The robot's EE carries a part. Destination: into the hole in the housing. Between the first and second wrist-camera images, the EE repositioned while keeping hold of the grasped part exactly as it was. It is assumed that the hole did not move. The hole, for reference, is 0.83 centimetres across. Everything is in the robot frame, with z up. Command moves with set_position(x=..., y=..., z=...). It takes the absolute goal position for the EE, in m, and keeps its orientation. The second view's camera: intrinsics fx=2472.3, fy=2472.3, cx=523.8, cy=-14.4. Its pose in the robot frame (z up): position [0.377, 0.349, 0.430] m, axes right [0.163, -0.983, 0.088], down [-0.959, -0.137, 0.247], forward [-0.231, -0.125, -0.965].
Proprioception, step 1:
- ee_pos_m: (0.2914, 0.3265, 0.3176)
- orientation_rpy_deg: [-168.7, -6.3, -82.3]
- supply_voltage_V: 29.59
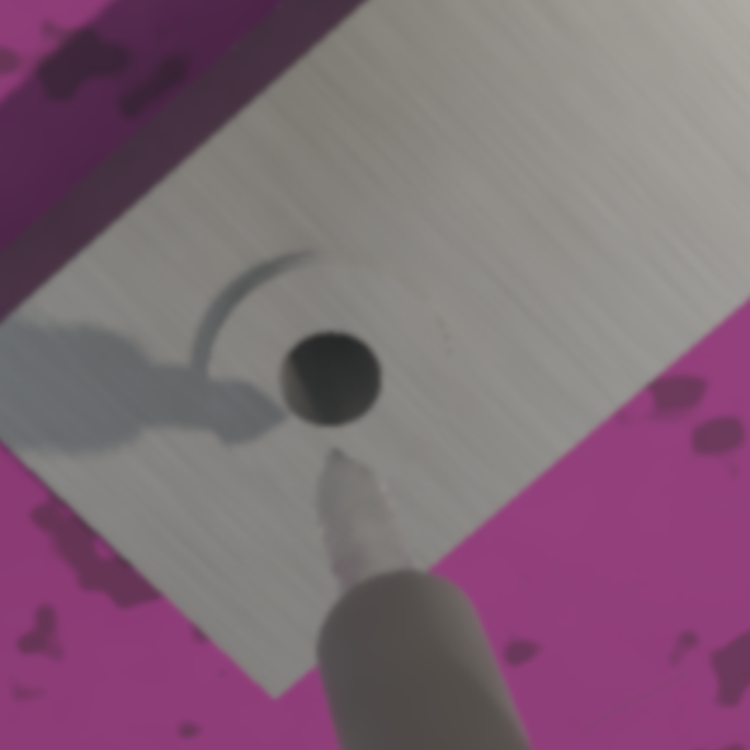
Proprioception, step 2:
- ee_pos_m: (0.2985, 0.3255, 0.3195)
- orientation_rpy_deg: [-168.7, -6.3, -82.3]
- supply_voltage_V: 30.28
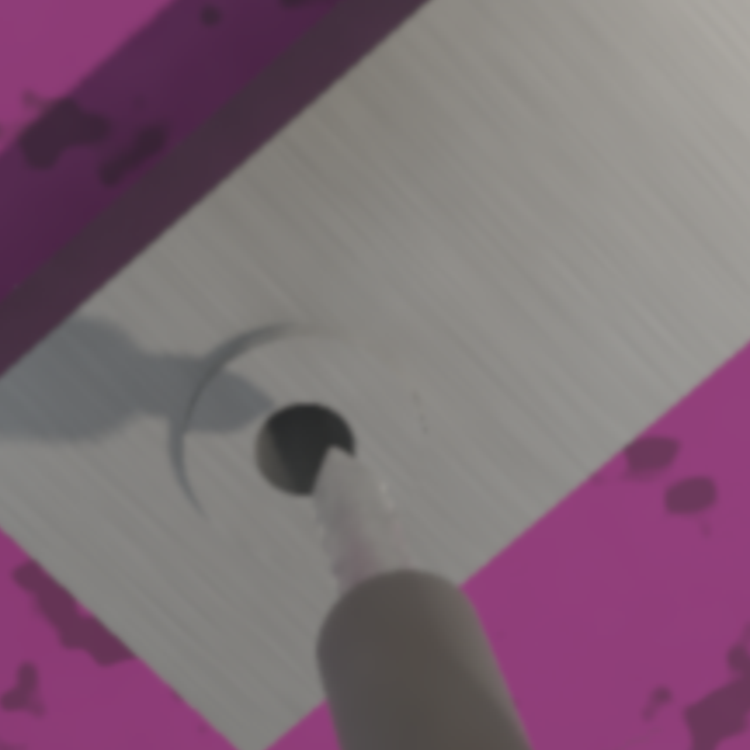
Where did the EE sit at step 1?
(0.2914, 0.3265, 0.3176)
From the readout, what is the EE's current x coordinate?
0.2985
